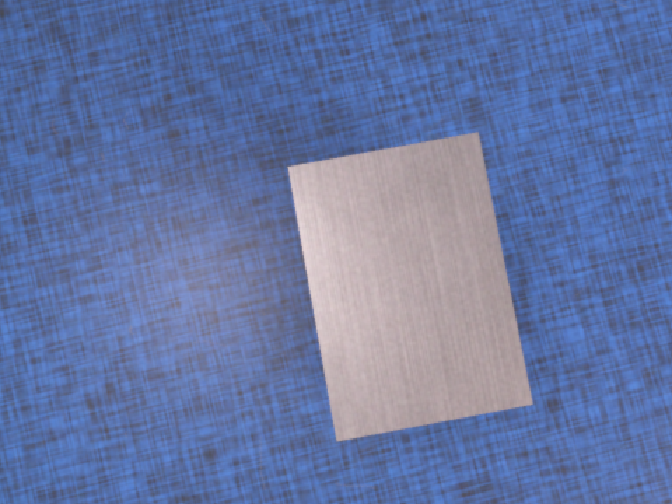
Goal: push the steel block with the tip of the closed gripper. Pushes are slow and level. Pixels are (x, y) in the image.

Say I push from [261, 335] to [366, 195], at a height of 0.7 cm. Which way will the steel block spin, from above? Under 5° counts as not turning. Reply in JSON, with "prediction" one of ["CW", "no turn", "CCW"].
{"prediction": "CW"}
